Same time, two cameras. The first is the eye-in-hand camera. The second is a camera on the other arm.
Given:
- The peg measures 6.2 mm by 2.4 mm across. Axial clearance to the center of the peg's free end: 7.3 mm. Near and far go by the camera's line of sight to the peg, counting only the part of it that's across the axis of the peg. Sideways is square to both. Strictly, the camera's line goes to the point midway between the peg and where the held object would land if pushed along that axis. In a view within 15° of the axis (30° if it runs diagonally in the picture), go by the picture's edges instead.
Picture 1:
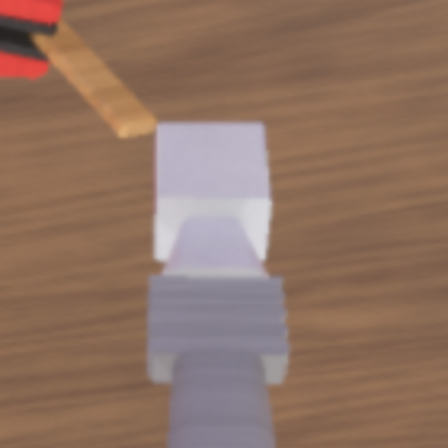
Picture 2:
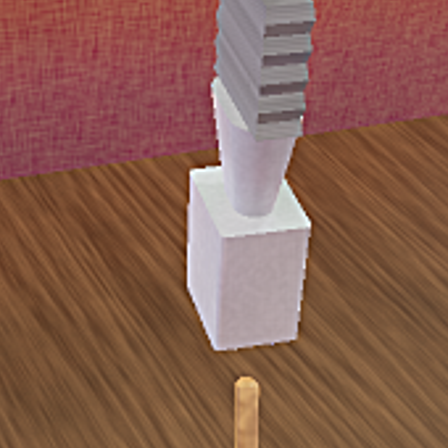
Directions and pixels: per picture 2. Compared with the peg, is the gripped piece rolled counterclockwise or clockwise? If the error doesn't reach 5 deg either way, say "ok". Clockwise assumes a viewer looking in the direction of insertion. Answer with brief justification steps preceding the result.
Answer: Across its leading end, its midline runs from (199, 317) to (279, 305)
Matched to the peg, that would run from (197, 310) to (281, 311)
So it's rolled about 14° counterclockwise
So: Counterclockwise
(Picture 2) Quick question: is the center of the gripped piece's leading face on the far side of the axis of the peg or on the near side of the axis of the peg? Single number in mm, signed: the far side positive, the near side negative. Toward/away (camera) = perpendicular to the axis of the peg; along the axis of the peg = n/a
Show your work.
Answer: Picture 2: leading end at (239, 311), peg at (247, 379)
Picture 1: leading end at (208, 153), peg at (140, 130)
Let g be the gap along the axis, d the offset away from picture 2's camera, and s the offset to the right in picture 2
s ≈ -0.9 mm
In picture 2 it looks 8.0 mm out along the axis: 0.99 g + 0.13 d = 8.0
In picture 1 it looks 4.4 mm across the axis (right is positive): 0.64 d - 0.77 s = 4.4
Solving: g = 7.3 mm, d = 5.8 mm
So: +5.8
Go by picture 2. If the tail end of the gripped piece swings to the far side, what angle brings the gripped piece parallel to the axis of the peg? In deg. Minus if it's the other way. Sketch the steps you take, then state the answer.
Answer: If it were straight, the gripped piece would be seen about 86° from end-on
It's seen about 53° from end-on
Its tail end leans 86 - 53 = 33° to the near side, so its leading end points to the far side
So: +33
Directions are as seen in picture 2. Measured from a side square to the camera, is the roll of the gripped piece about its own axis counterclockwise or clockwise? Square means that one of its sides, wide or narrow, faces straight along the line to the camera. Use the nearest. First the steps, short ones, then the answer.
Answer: Across its leading end, its midline runs from (199, 317) to (279, 305)
Square to the camera, that would run from (198, 308) to (281, 314)
So it's rolled about 19° counterclockwise
So: Counterclockwise
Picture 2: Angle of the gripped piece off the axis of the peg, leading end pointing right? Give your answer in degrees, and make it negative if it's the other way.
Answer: -4
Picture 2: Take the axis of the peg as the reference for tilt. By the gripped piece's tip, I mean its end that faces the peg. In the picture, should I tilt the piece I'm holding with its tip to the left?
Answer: No
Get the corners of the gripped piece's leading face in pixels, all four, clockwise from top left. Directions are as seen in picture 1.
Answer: (156, 121), (264, 121), (258, 184), (154, 183)
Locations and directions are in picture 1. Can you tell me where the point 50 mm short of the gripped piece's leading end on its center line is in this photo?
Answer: (221, 442)
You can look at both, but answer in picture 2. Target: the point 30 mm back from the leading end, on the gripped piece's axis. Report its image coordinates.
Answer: (258, 67)
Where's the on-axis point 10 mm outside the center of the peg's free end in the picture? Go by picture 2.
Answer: (247, 291)
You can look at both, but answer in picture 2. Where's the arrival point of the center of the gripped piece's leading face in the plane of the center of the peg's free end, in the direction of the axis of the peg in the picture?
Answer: (239, 373)
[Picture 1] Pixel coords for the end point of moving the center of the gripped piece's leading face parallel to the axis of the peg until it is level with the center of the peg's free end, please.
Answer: (177, 120)
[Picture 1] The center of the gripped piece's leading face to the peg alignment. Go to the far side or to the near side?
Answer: Near side
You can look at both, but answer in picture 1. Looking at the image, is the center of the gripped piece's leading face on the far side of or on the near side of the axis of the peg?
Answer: Far side
